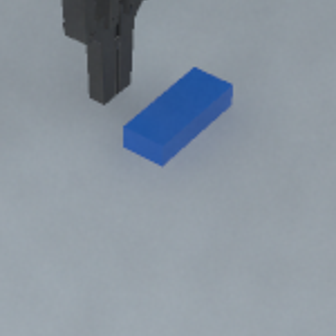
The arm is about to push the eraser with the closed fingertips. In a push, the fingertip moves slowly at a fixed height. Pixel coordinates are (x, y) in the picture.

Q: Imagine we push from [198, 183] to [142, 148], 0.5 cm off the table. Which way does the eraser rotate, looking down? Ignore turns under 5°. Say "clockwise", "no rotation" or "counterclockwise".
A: clockwise
